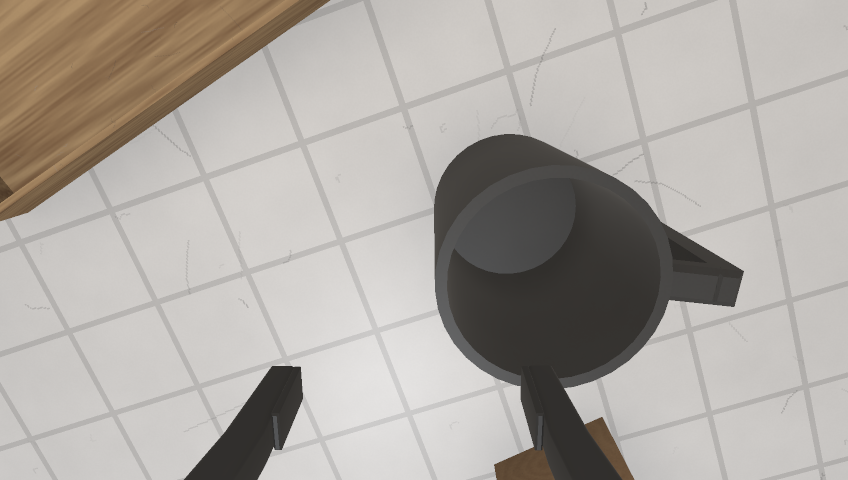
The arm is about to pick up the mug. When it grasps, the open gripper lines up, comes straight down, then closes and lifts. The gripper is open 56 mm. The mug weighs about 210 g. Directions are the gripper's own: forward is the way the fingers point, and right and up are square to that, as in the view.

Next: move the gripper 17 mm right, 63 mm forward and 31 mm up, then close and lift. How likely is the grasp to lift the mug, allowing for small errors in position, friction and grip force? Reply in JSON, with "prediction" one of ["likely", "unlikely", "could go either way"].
{"prediction": "likely"}

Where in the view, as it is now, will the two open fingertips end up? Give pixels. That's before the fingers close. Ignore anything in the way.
[384, 210] and [544, 209]

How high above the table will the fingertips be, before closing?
64 mm

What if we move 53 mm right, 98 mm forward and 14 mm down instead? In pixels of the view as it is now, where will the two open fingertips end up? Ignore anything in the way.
[478, 295] and [610, 295]

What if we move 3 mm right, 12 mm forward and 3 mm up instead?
[323, 348] and [526, 348]

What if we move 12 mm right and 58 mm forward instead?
[371, 300] and [529, 299]

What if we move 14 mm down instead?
[305, 431] and [518, 431]

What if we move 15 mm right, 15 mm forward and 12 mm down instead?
[368, 391] and [563, 391]

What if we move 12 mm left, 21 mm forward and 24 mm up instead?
[270, 268] and [469, 267]

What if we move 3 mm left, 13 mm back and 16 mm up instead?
[271, 345] and [517, 345]

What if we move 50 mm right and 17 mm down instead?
[495, 439] and [710, 439]
